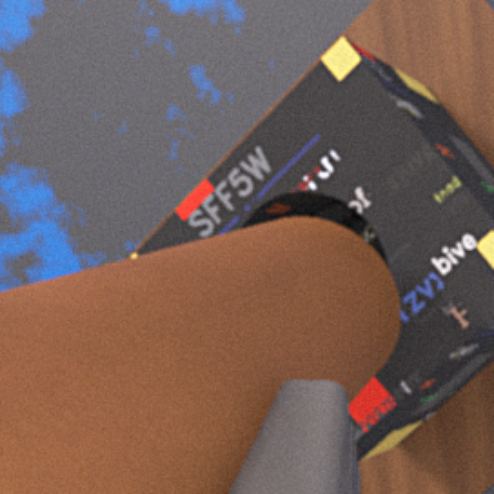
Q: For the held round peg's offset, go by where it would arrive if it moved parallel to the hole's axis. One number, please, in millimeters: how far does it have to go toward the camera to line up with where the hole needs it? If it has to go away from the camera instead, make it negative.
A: -4.7 mm
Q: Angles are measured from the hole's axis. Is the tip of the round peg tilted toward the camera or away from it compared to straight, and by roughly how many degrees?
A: Away from the camera, 11.3°
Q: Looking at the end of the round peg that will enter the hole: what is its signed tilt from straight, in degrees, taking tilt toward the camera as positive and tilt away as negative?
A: -11.3°
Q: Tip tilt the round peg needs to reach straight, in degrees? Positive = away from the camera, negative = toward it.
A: -11.3°
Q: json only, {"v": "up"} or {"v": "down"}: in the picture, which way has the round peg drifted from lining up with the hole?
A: {"v": "down"}
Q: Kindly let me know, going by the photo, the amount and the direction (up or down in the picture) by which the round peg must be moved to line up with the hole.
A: Up, 3.9 mm
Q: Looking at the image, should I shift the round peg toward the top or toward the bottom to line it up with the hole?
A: Shift it toward the top of the image.
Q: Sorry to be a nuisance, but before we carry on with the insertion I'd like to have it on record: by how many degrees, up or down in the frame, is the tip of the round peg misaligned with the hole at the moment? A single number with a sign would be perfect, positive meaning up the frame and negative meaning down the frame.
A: +8.1°
